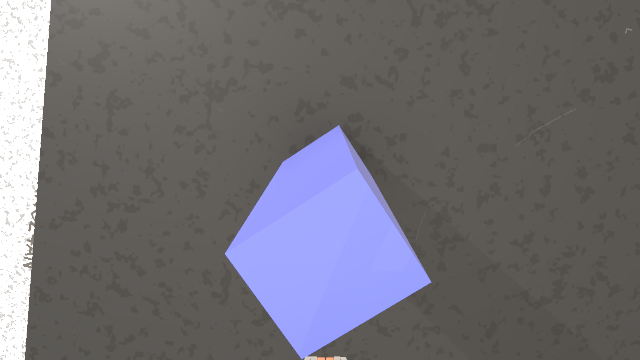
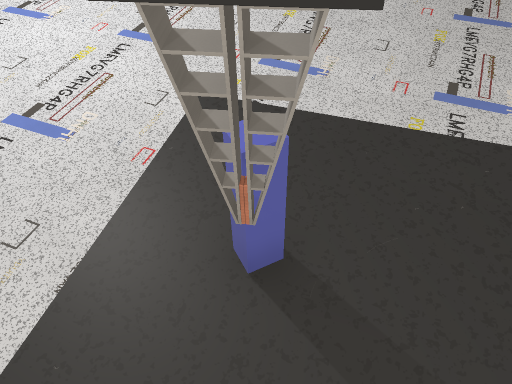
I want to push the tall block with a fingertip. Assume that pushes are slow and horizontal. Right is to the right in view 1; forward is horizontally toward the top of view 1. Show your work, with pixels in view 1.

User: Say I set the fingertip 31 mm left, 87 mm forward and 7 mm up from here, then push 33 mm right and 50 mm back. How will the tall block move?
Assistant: Center of mass: (327, 197)
Path: (184, 24) to (333, 244)
The push is 95 mm up, and the edge of the base is 13 mm past the center of mass.
Tipping takes table friction over about 0.1, and most tables have more.
Answer: It starts to tip over.
